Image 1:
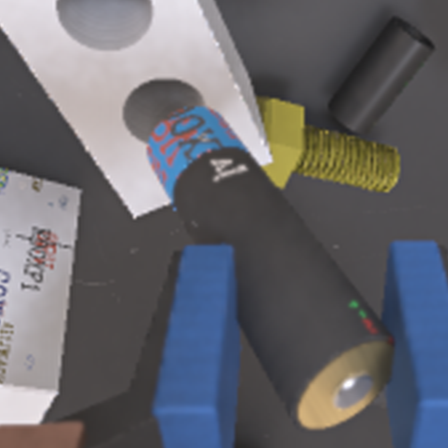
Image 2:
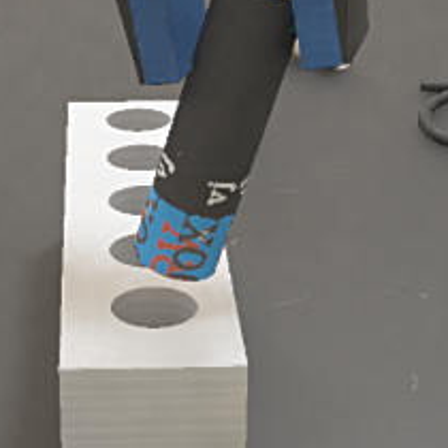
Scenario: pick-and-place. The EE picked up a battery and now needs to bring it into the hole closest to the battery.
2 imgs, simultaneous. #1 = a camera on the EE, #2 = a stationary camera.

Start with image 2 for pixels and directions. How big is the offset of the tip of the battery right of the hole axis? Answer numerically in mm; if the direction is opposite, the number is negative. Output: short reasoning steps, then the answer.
Leading end at [174, 257], hole at [154, 306]
Gap along the axis ≈ 12.4 mm
Pushed straight in, it lands at [174, 309]
Its miss has a component of 19.8 px right
Scale that way ≈ 4.66 px/mm
Offset = 19.8 / 4.66 = 4.2 mm
Final answer: 4.2
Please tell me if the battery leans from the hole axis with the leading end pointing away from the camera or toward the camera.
away
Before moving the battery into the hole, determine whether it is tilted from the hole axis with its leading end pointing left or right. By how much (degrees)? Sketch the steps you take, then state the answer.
Leading end at [174, 257]
50 mm back along its center line: [244, 47]
If it were straight, that would be at [174, 30]
The difference has a component of 68.9 px right
At about 5.09 px/mm, that's 68.9 / 5.09 = 13.5 mm
Its rear end leans asin(13.5 / 50) = 16° that way, so its leading end points left
Final answer: left, 16 degrees
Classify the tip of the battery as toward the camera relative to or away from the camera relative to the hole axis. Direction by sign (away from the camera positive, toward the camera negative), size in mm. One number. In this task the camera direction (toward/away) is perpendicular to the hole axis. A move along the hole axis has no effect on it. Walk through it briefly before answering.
Image 2: leading end at [174, 257], hole at [154, 306]
Image 1: leading end at [188, 142], hole at [165, 113]
Let g be the gap along the axis, d the offset away from image 2's camera, and s the offset to the right in image 2
s ≈ 4.3 mm
In image 2 it looks 10.3 mm out along the axis: 0.88 g + 0.47 d = 10.3
In image 1 it looks 6.6 mm out along the axis: 0.54 g - 0.79 d - 0.28 s = 6.6
Solving: g = 12.4 mm, d = -1.4 mm
Final answer: -1.4
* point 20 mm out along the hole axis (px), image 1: [168, 166]
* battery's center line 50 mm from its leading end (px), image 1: [299, 309]
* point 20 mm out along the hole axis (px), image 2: [154, 222]
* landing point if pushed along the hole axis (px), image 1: [184, 111]
